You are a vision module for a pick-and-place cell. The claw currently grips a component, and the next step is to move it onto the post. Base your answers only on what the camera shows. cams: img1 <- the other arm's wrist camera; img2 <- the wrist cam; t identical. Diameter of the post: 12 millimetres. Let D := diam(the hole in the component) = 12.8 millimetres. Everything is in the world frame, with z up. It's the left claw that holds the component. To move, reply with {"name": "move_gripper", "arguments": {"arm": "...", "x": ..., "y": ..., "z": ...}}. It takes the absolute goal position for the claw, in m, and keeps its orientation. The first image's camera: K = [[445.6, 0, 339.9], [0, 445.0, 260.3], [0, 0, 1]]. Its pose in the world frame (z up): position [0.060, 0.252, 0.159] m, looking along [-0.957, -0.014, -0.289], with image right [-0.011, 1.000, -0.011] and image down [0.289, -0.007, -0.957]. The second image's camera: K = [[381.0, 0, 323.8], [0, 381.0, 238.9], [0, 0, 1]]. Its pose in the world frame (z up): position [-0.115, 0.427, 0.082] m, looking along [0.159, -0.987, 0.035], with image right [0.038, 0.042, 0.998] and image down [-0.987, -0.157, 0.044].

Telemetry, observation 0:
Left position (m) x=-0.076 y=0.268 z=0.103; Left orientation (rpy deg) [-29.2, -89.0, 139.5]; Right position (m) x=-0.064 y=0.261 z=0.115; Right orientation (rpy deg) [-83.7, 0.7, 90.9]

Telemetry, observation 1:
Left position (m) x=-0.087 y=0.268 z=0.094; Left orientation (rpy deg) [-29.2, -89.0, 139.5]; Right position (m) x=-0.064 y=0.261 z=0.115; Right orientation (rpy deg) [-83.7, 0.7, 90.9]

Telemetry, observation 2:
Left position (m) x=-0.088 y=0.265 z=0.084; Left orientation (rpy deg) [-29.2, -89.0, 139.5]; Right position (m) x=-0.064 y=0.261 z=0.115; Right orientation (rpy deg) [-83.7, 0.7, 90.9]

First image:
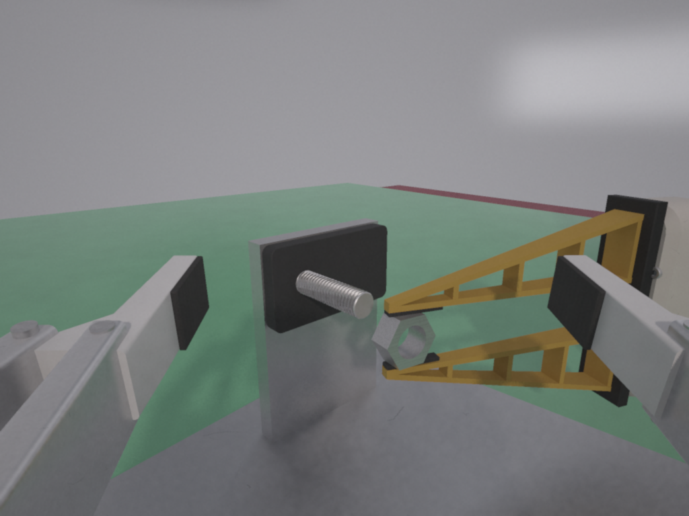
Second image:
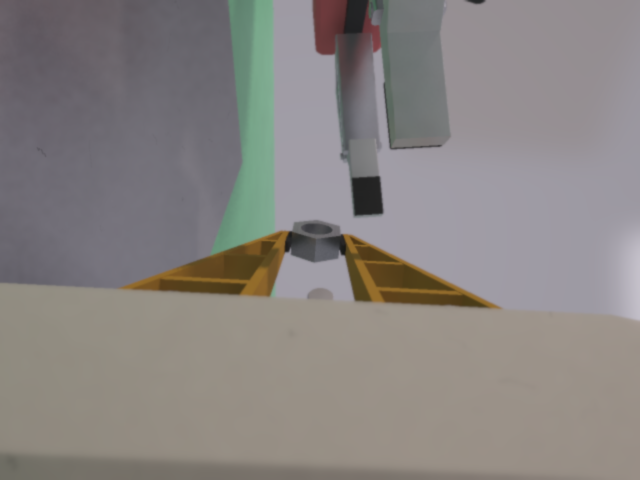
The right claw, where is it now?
x=-0.064 y=0.261 z=0.115

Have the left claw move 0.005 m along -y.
{"name": "move_gripper", "arguments": {"arm": "left", "x": -0.088, "y": 0.260, "z": 0.084}}
